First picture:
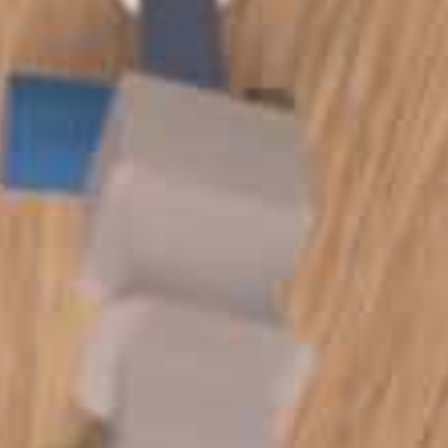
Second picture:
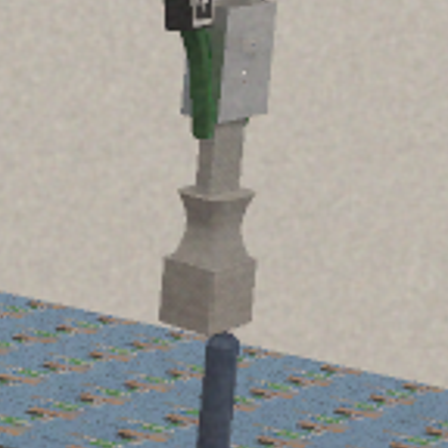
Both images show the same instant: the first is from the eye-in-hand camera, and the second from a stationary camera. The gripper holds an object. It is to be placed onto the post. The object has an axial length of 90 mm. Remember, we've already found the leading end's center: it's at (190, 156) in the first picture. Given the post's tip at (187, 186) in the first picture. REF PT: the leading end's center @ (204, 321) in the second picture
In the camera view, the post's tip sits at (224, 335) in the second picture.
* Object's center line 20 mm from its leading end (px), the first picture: (192, 264)
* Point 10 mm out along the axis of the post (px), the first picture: (189, 237)
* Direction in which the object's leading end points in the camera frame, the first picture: [0.05, -0.68, 0.73]
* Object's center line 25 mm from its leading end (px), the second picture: (213, 233)
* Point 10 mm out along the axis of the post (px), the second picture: (227, 299)
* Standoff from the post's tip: 3 mm
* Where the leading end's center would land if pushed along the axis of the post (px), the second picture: (203, 330)
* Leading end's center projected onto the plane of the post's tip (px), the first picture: (190, 144)
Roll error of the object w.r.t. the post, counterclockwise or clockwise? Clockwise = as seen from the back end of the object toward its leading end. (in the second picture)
Clockwise
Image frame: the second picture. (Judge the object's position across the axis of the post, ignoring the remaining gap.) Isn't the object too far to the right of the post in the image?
No
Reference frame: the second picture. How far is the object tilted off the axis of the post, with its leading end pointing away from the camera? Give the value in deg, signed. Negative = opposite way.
1
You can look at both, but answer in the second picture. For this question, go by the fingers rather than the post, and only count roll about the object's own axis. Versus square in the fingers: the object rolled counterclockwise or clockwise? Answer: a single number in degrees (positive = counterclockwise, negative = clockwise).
-14
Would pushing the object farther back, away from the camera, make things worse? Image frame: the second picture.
Yes
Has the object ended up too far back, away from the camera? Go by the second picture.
Yes
